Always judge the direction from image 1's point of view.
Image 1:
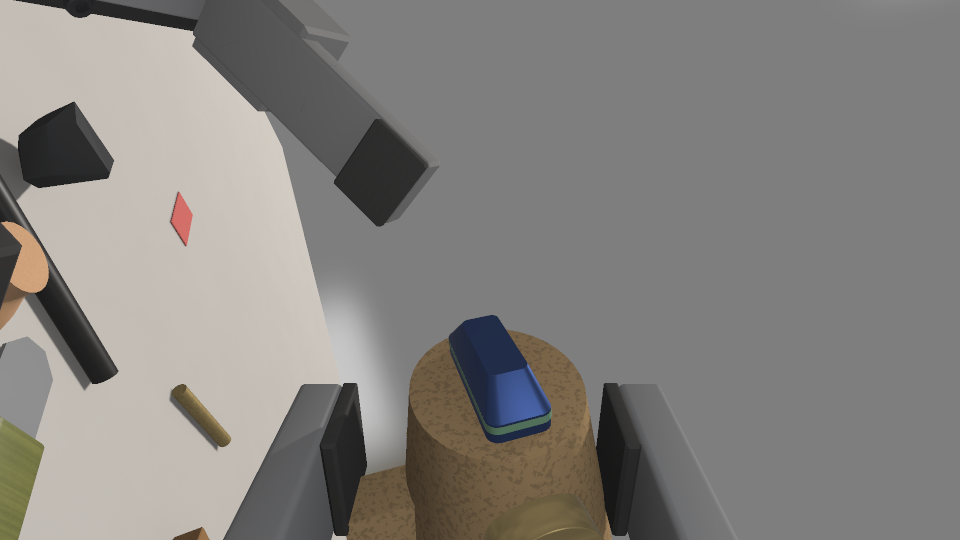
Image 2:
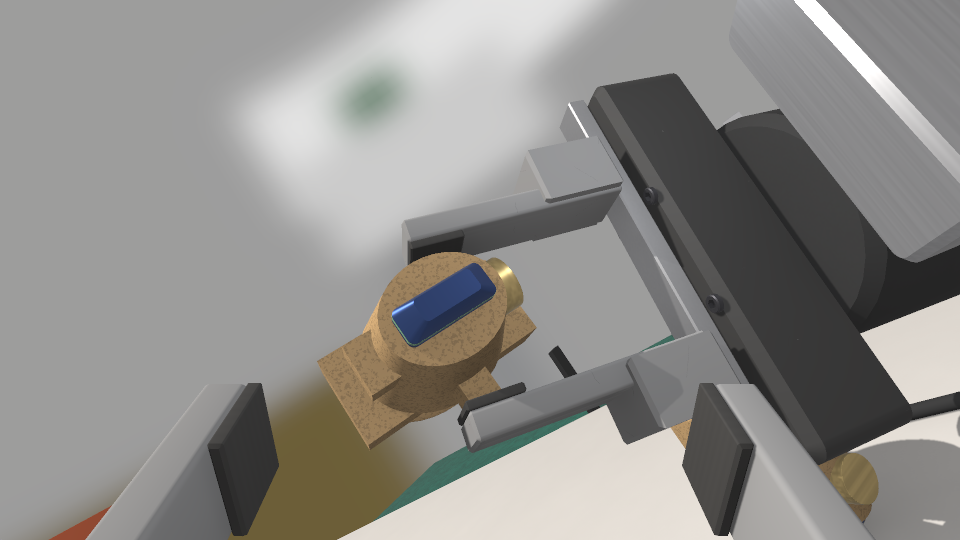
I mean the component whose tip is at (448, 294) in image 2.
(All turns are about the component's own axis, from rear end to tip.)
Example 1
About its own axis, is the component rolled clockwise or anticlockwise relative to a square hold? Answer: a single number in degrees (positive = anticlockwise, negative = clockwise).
16.5
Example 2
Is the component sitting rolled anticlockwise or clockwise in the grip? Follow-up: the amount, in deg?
16.5 degrees anticlockwise
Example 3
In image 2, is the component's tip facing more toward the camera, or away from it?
Toward
